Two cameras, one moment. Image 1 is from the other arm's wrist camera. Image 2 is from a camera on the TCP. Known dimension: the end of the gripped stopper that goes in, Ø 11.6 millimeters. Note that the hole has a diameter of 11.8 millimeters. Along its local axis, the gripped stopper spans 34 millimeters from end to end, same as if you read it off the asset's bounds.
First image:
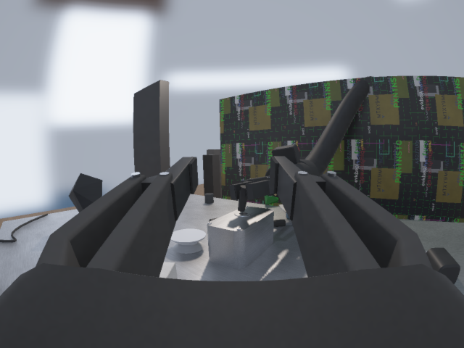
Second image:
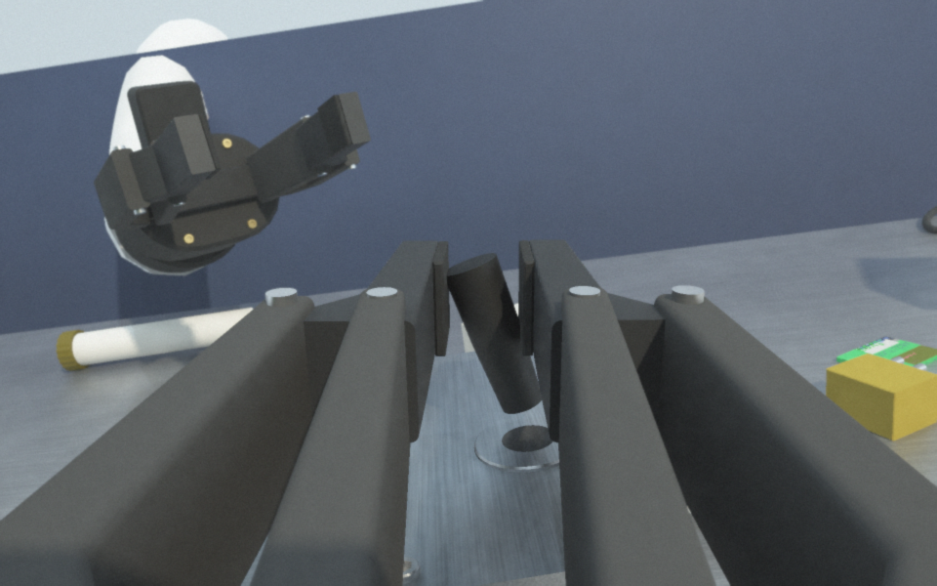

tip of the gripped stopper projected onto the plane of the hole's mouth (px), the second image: (525,426)
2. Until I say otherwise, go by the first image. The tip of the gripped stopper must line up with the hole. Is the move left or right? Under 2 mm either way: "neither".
right
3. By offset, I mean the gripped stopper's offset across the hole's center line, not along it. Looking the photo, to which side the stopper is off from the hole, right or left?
Left
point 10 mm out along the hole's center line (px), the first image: (243,206)
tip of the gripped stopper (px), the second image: (522,402)
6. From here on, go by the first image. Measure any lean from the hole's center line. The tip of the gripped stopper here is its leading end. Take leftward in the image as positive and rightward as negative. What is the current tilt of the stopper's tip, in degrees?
9°
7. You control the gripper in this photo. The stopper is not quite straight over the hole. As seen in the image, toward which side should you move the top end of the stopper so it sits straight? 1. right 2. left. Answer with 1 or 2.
2
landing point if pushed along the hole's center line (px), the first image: (241,214)
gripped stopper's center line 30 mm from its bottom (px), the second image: (475,281)
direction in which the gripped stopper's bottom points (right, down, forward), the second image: [0.35, 0.91, 0.22]
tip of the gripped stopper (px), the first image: (241,210)
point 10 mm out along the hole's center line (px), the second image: (523,396)
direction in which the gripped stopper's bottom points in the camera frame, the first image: [-0.13, 0.96, 0.26]
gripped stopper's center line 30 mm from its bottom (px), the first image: (244,189)
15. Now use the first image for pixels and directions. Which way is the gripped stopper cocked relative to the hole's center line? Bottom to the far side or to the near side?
far side
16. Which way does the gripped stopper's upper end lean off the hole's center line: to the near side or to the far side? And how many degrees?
near side, 9 deg
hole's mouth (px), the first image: (243,213)
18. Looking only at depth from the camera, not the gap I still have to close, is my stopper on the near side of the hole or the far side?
It's on the near side.
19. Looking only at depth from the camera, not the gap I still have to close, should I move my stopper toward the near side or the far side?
Toward the far side.
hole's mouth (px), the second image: (528,438)
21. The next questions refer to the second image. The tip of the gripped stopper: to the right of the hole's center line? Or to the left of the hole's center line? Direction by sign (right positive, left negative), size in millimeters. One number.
0
